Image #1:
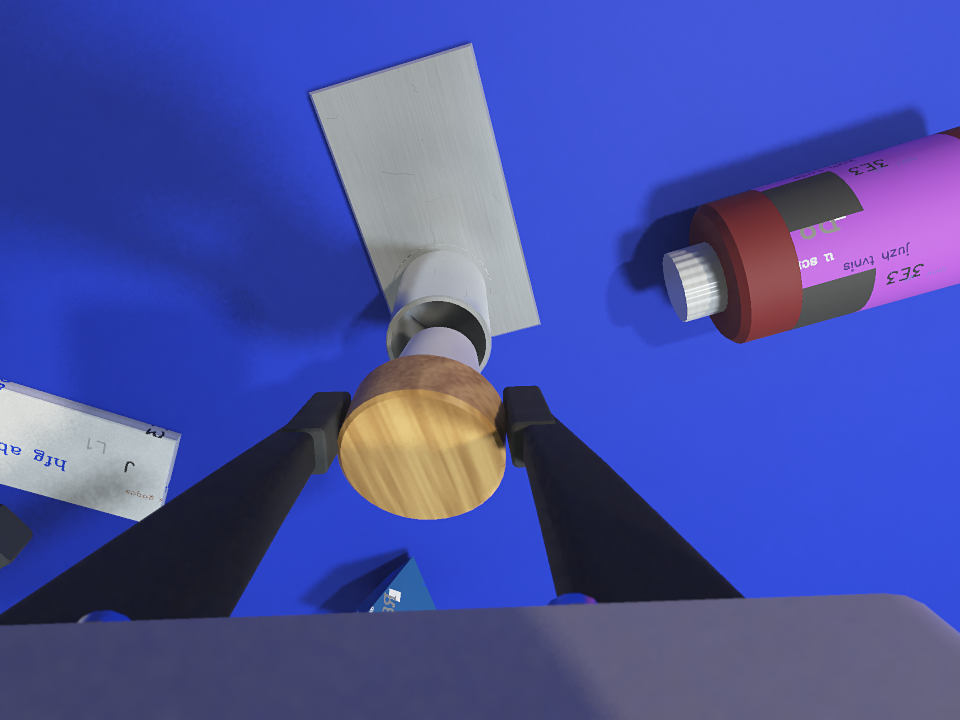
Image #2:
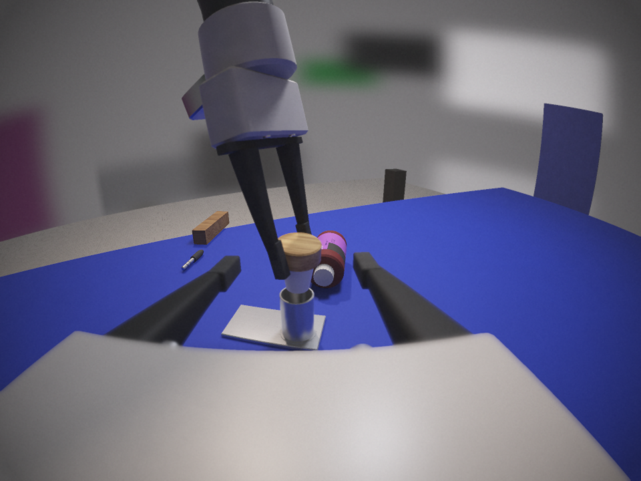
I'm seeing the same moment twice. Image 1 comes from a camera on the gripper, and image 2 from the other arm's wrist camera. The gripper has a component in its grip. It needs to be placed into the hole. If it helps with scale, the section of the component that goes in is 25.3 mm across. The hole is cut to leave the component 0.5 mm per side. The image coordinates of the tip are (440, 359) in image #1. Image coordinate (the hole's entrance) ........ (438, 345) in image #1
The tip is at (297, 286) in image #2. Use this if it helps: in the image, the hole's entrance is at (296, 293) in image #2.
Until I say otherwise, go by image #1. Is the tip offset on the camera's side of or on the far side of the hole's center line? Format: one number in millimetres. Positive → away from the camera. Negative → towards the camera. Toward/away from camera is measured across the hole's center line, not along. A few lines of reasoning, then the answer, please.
Image #1: tip at (440, 359), hole at (438, 345)
Image #2: tip at (297, 286), hole at (296, 293)
Let g be the gap along the axis, d the offset away from image #1's camera, and s the offset to the right in image #1
s ≈ 0.8 mm
In image #1 it looks 3.6 mm out along the axis: 0.43 g + 0.9 d - 0.01 s = 3.6
In image #2 it looks 6.4 mm out along the axis: 0.83 g - 0.31 d + 0.45 s = 6.4
Solving: g = 7.4 mm, d = 0.5 mm
So: 0.5

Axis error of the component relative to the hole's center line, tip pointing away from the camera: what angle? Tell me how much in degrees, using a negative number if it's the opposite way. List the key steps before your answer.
If it were straight, the component would be seen about 27° from end-on
It's seen about 32° from end-on
Its tail end leans 32 - 27 = 5° away from the camera, so its tip points towards the camera
So: -5

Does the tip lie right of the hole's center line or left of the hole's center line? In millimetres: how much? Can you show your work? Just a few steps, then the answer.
Tip at (440, 359), hole at (438, 345)
Gap along the axis ≈ 7.4 mm
Pushed straight in, it lands at (441, 347)
Its miss has a component of 3.0 px right
Scale that way ≈ 3.61 px/mm
Offset = 3.0 / 3.61 = 0.8 mm
So: 0.8 mm right

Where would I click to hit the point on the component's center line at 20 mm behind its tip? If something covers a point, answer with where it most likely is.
(432, 402)

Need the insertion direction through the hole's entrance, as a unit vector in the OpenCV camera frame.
[-0.03, -0.45, 0.89]

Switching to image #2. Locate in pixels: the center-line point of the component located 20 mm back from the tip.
(297, 266)

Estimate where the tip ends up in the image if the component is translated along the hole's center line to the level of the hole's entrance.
(297, 293)
